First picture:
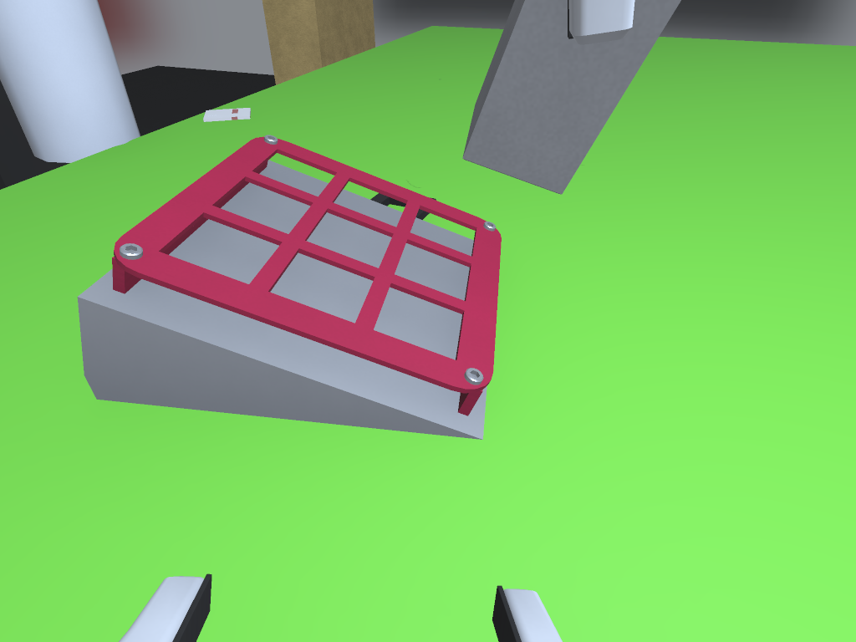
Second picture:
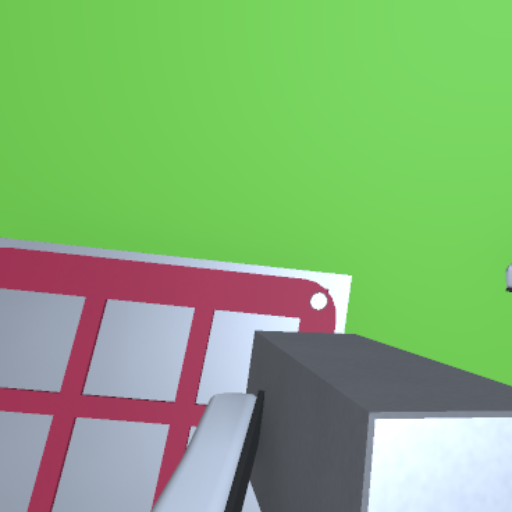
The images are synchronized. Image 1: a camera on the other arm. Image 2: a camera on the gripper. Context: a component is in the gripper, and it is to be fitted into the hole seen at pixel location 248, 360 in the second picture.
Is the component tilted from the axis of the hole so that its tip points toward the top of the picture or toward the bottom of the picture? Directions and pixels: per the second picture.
up
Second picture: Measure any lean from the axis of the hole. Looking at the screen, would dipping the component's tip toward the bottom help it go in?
Yes
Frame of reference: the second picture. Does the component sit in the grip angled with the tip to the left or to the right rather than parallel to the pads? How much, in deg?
14 degrees left
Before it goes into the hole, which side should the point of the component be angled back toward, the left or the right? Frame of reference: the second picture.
It should be angled back toward the right.
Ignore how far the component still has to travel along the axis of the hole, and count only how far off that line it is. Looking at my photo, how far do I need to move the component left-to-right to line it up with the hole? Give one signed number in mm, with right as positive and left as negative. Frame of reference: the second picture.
-17.0 mm
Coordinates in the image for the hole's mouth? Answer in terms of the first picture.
[422, 319]
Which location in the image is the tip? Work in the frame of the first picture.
[515, 148]
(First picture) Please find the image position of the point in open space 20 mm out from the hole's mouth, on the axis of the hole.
[447, 262]
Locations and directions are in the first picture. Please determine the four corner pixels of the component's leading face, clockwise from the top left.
[474, 105], [562, 138], [561, 196], [461, 160]
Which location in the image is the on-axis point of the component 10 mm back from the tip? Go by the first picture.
[538, 101]
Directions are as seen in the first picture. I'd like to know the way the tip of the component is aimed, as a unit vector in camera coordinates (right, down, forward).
[-0.28, 0.57, 0.77]
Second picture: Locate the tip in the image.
[299, 387]
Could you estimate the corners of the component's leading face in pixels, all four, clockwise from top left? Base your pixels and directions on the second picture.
[254, 330], [355, 333], [344, 444], [237, 447]
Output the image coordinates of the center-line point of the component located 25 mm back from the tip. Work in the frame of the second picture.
[330, 416]
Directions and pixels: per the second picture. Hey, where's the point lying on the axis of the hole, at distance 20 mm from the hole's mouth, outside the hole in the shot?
[236, 367]
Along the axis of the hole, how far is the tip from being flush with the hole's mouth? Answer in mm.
57.9 mm
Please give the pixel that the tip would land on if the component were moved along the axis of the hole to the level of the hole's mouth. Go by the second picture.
[313, 359]
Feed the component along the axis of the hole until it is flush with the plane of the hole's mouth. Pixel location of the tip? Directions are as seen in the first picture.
[418, 360]
